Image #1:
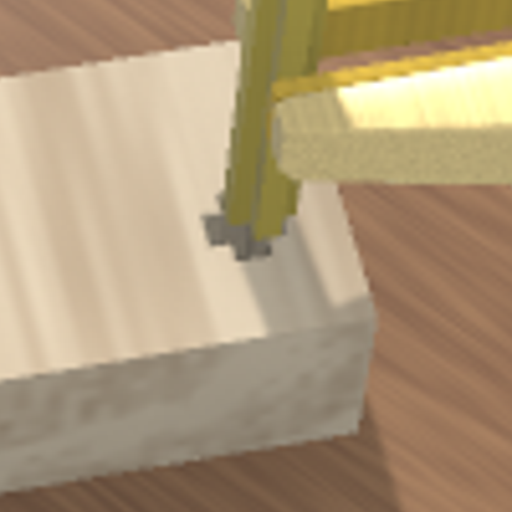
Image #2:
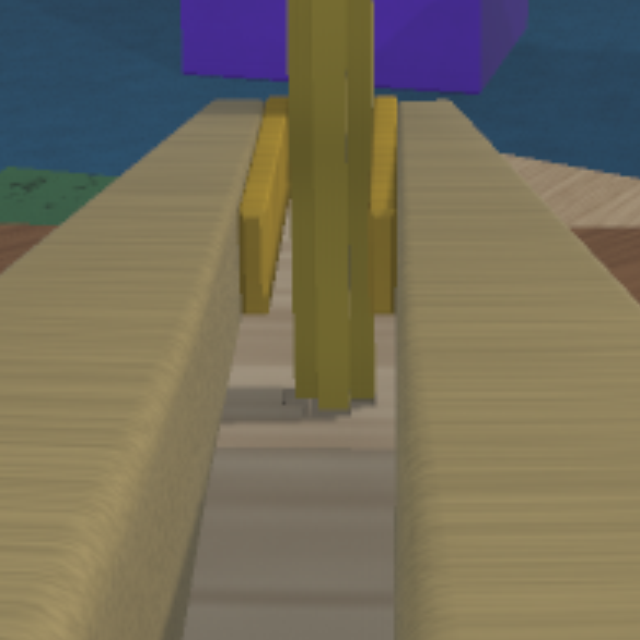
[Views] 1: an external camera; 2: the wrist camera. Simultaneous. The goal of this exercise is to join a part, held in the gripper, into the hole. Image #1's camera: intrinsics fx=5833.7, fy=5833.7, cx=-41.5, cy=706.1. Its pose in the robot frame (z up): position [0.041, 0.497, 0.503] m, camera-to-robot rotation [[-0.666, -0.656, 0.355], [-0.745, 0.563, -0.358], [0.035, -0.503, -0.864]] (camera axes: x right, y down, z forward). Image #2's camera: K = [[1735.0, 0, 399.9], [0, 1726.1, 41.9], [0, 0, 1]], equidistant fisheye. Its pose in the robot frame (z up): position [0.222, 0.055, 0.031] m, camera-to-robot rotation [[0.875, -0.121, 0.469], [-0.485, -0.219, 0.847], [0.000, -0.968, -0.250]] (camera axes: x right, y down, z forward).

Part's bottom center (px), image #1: (259, 210)
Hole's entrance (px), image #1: (245, 224)
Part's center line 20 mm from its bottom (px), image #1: (273, 107)
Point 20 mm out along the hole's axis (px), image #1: (259, 122)
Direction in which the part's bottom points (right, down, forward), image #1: [-0.04, 0.50, 0.86]
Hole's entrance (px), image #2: (328, 395)
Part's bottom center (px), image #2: (335, 393)
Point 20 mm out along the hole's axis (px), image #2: (325, 214)
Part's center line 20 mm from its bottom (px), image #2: (332, 210)
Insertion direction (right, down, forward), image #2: [0.00, 0.97, 0.25]
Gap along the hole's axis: 1.1 mm
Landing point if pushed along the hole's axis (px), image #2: (335, 402)
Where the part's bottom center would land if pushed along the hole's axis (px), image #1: (258, 216)
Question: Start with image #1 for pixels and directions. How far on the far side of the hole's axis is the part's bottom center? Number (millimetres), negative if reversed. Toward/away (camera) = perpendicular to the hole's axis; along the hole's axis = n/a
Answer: 1.4
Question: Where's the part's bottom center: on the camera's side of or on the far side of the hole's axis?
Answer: Far side
